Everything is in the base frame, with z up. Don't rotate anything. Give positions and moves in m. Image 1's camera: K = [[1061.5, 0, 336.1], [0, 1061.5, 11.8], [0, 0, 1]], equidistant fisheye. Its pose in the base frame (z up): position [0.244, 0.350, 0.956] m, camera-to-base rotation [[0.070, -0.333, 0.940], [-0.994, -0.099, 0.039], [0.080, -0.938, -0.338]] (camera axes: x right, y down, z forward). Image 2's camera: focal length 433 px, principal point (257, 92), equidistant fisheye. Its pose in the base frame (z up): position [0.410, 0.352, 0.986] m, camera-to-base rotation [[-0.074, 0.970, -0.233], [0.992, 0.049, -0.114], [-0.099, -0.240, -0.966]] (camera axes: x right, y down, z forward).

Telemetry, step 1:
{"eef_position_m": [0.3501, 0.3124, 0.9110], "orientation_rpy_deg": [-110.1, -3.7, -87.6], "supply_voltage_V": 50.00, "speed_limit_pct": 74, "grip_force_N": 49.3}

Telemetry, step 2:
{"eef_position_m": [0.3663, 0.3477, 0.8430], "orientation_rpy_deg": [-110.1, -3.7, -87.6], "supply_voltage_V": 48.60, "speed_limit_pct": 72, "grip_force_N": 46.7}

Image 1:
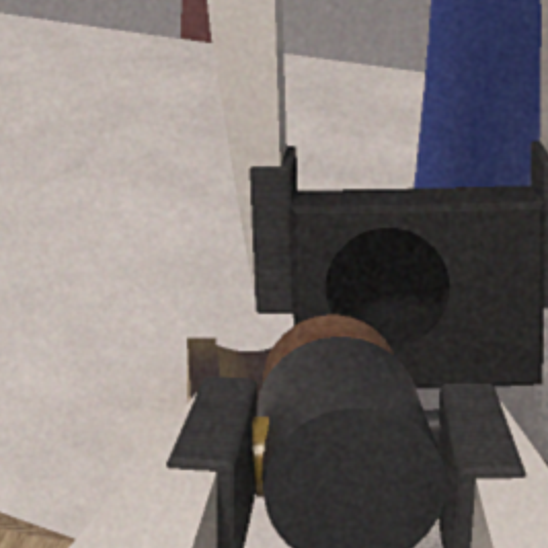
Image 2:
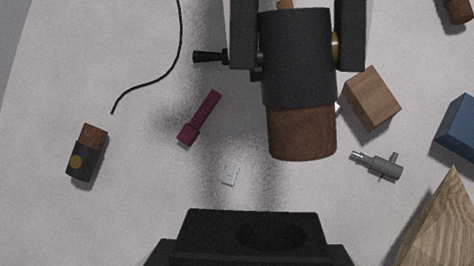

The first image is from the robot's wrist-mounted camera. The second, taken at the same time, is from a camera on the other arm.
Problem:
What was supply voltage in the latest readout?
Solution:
48.60 V
